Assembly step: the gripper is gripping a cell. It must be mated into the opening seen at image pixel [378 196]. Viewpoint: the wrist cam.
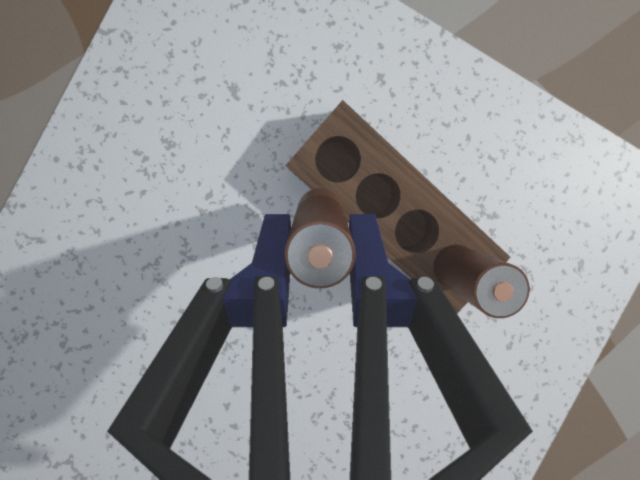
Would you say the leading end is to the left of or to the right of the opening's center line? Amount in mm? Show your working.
Leading end at (319, 210), opening at (378, 196)
Gap along the axis ≈ 4.2 mm
Pushed straight in, it lands at (319, 210)
Its miss has a component of 58.2 px to the left
Scale that way ≈ 2.11 px/mm
Offset = 58.2 / 2.11 = 27.6 mm
Final answer: Left, 27.6 mm
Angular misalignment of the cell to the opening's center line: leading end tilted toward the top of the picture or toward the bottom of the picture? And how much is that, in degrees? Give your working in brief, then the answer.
Leading end at (319, 210)
50 mm back along its center line: (319, 238)
If it were straight, that would be at (323, 218)
The difference has a component of 20.4 px toward the bottom of the picture
At about 2.93 px/mm, that's 20.4 / 2.93 = 7.0 mm
Its rear end leans asin(7.0 / 50) = 8° that way, so its leading end points toward the top of the picture
Final answer: Up, 8 degrees
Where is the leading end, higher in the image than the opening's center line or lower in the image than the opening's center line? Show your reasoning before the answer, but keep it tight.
Leading end at (319, 210), opening at (378, 196)
Gap along the axis ≈ 4.2 mm
Pushed straight in, it lands at (319, 210)
Its miss has a component of 14.0 px toward the bottom of the picture
Scale that way ≈ 2.12 px/mm
Offset = 14.0 / 2.12 = 6.6 mm
Final answer: Lower
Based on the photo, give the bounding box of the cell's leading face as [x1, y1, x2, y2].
[297, 187, 342, 232]
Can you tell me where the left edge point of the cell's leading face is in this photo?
(297, 210)
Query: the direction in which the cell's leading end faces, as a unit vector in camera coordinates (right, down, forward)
[0.00, -0.26, 0.97]
